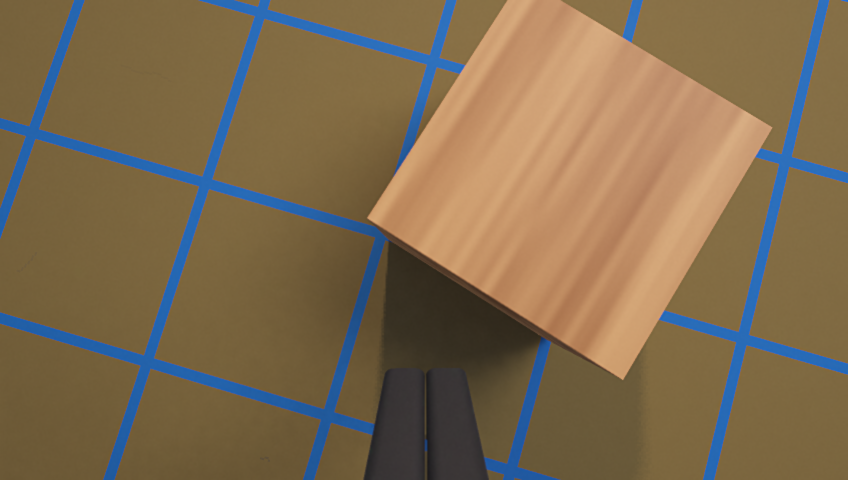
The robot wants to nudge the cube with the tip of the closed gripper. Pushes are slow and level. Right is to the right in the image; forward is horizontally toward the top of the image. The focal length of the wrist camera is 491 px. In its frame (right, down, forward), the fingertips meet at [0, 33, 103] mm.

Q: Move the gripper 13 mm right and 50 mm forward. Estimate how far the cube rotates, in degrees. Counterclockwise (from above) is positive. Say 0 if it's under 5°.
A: -28
